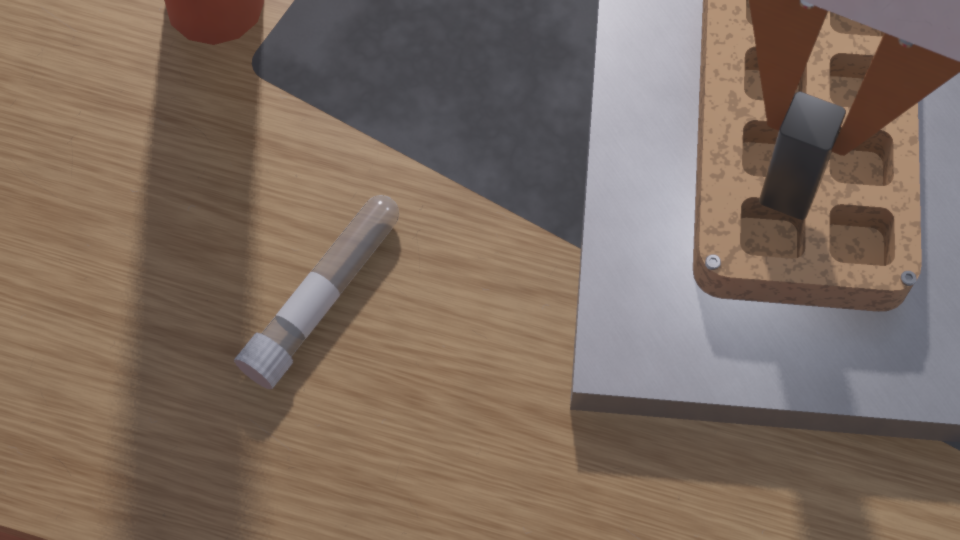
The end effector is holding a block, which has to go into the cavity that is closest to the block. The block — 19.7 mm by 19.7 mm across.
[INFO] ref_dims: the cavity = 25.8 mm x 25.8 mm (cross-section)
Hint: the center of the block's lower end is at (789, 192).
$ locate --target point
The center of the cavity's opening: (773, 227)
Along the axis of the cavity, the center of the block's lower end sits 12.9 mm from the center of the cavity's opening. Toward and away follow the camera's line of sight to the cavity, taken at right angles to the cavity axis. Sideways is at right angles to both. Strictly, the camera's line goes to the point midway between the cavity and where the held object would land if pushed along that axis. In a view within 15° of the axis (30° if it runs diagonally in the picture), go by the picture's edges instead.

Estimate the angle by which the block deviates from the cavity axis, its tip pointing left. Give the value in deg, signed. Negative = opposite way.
-1
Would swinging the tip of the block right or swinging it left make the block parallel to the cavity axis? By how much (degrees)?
Left, 1°
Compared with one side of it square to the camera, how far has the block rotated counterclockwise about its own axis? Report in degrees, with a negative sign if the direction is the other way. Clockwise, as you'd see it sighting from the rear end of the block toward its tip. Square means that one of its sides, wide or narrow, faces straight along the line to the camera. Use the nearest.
-4
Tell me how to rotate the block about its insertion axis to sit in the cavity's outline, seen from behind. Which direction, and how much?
Counterclockwise, 19 degrees
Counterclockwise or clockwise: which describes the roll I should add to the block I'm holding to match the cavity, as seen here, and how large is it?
Counterclockwise, 19°.
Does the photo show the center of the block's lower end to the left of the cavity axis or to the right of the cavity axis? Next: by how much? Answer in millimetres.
Right, 1 mm
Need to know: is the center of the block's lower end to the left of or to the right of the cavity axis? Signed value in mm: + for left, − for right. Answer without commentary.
-1
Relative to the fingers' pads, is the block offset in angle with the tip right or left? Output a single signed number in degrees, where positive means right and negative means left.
+3
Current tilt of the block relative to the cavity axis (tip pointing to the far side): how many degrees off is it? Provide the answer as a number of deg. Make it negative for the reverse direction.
+1
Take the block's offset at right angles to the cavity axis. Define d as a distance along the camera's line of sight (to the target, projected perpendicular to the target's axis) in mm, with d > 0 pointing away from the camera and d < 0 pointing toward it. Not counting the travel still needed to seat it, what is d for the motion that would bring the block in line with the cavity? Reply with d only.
-10
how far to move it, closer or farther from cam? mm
closer, 10 mm
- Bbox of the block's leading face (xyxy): [758, 164, 820, 220]
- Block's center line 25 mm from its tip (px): (799, 162)
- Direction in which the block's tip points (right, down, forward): [0.02, 0.41, 0.91]
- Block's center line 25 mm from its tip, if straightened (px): (801, 162)
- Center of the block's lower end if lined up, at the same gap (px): (778, 213)
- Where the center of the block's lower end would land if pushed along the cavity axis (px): (783, 206)
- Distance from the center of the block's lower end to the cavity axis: 10 mm
